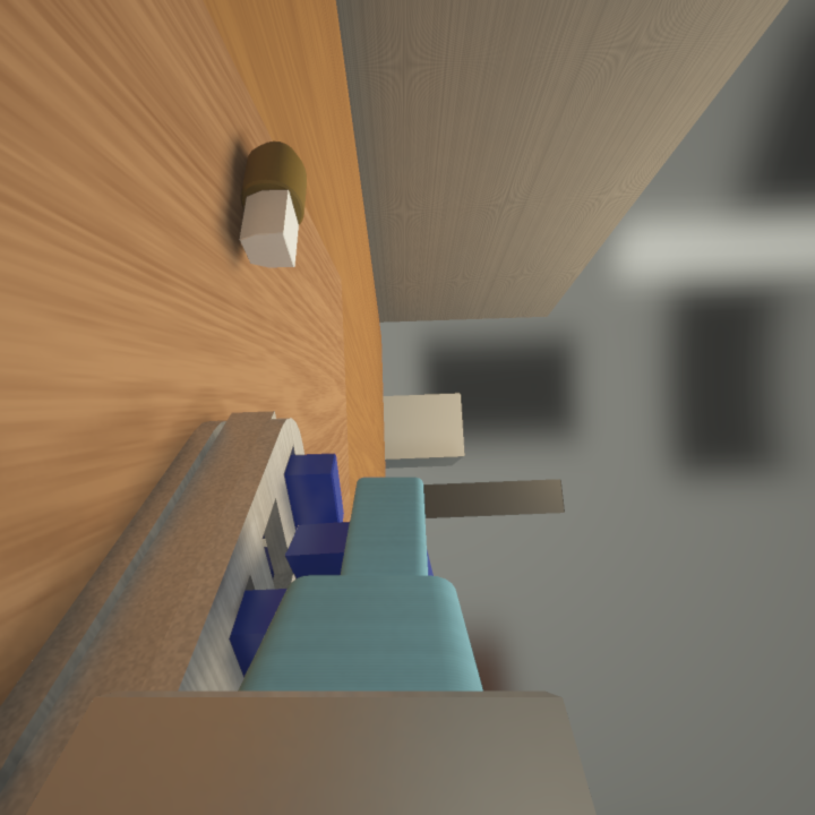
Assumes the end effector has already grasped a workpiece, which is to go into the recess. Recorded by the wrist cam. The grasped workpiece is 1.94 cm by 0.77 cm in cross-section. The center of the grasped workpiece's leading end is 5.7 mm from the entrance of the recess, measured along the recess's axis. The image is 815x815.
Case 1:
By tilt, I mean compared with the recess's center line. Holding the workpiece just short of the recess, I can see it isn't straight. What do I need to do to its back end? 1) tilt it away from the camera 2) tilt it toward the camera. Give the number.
1
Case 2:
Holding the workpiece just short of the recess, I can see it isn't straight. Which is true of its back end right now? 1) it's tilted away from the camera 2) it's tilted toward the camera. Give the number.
2
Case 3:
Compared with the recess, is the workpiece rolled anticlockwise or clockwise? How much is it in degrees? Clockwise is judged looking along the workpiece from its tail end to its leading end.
1° clockwise
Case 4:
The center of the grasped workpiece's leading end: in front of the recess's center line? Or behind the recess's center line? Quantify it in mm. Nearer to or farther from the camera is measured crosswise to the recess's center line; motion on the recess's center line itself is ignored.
0.6 mm in front
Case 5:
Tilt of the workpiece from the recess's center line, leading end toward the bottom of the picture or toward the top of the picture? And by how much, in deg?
0°
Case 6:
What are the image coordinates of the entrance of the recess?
x=279, y=558
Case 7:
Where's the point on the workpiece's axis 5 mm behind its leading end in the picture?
x=329, y=573
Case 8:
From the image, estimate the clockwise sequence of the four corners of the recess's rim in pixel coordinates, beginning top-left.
x=275, y=497, x=293, y=573, x=283, y=618, x=261, y=539
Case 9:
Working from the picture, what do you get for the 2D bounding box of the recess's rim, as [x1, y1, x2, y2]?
[261, 497, 293, 618]
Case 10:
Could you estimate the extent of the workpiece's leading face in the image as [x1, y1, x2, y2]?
[284, 528, 323, 619]
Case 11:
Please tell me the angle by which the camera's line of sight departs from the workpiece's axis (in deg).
65
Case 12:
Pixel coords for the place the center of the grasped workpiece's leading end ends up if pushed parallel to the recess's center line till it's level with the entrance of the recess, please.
x=277, y=575
